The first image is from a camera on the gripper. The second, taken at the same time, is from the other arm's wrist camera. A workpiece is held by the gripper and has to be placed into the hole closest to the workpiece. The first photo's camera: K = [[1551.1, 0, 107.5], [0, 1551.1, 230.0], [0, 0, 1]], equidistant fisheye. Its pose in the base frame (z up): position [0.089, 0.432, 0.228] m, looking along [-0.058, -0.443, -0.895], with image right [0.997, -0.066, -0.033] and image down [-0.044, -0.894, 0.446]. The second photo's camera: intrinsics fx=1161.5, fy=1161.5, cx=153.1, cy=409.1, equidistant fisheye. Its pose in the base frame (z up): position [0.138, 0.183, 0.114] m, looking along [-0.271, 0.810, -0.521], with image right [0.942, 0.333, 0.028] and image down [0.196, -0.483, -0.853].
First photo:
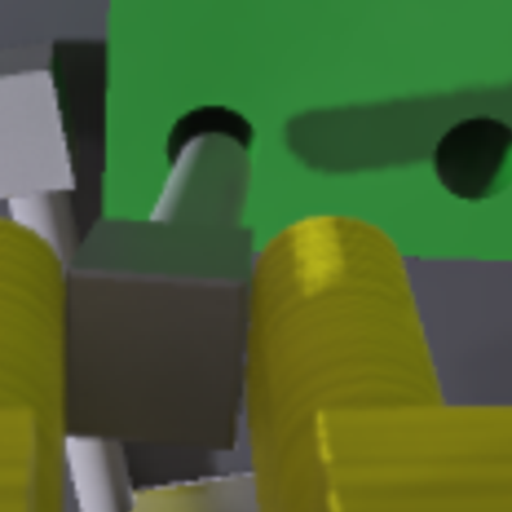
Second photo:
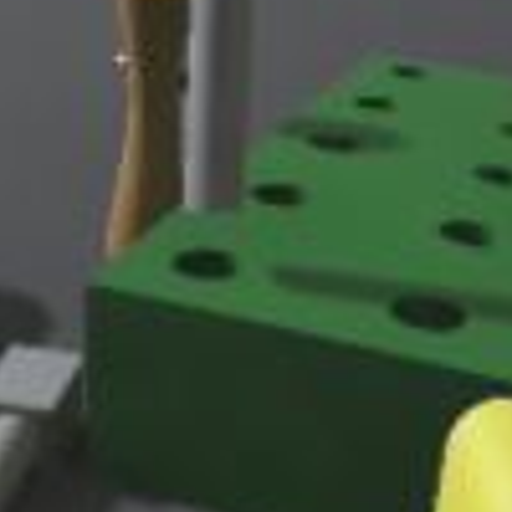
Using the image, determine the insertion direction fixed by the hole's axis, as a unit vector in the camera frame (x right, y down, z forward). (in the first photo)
[0.03, -0.45, 0.89]
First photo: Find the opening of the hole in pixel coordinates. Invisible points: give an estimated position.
(212, 148)
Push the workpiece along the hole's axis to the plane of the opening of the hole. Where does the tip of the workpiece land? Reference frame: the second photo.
(210, 262)
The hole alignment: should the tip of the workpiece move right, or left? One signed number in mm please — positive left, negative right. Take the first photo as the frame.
0.1
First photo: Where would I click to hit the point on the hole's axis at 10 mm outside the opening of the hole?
(214, 178)
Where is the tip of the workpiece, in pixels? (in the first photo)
(214, 170)
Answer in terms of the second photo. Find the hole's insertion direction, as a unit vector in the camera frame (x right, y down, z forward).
[-0.03, 0.85, 0.52]
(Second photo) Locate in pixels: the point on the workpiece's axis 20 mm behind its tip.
(219, 83)
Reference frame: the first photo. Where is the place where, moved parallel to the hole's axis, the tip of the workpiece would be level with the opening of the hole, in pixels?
(212, 141)
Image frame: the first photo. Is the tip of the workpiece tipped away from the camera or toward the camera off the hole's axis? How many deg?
14.6° away
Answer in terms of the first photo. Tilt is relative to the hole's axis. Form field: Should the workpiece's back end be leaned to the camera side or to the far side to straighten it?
The back end should be leaned 14.6° to the far side.
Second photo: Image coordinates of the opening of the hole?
(208, 264)
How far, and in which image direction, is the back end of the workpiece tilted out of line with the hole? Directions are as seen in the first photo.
4.0° to the left
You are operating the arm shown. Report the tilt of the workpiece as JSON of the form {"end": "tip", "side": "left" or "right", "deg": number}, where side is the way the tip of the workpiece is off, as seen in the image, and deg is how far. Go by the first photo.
{"end": "tip", "side": "right", "deg": 4.0}
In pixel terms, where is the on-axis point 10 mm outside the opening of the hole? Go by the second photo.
(211, 206)
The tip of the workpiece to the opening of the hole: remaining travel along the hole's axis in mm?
9.3 mm
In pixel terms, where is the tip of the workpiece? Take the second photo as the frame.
(213, 208)
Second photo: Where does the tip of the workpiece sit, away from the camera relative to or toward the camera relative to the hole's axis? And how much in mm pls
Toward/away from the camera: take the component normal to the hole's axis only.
0.9 mm away
